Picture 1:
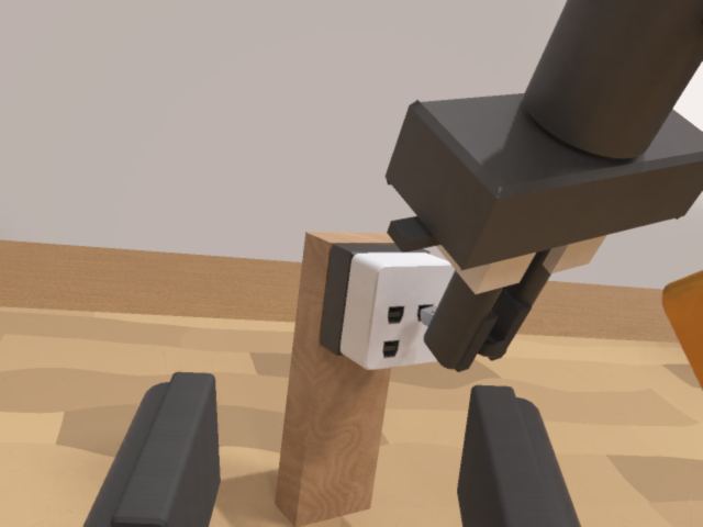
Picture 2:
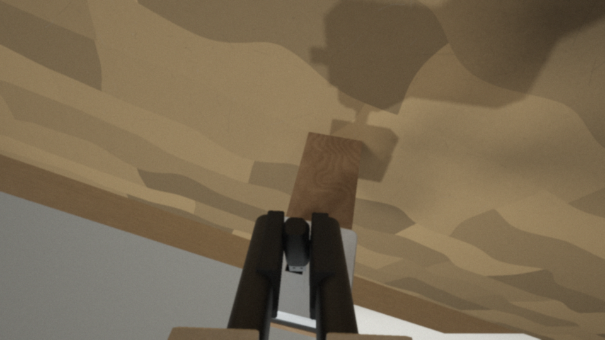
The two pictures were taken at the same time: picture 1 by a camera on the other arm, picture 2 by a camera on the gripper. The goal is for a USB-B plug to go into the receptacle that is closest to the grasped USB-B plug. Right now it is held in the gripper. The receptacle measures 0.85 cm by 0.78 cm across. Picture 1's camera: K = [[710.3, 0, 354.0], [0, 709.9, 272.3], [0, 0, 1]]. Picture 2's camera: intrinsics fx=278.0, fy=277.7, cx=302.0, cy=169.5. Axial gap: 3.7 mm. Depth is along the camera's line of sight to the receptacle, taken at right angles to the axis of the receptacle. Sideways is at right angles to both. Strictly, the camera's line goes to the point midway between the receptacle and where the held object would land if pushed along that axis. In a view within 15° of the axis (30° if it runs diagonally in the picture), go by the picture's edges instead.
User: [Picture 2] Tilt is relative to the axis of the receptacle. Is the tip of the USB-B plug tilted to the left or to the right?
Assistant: The tip is tilted to the right.
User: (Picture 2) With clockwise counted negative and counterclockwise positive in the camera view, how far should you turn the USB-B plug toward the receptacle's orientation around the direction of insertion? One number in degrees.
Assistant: -10°
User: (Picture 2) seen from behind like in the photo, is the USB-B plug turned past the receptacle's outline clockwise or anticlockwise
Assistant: anticlockwise
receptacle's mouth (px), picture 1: [424, 312]
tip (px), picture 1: [427, 315]
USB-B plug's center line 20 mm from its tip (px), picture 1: [457, 329]
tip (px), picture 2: [298, 263]
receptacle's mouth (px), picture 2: [295, 264]
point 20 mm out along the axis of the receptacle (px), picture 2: [295, 251]
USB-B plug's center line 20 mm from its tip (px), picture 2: [297, 249]
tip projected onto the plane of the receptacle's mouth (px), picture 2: [298, 266]
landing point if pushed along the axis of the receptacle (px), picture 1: [422, 312]
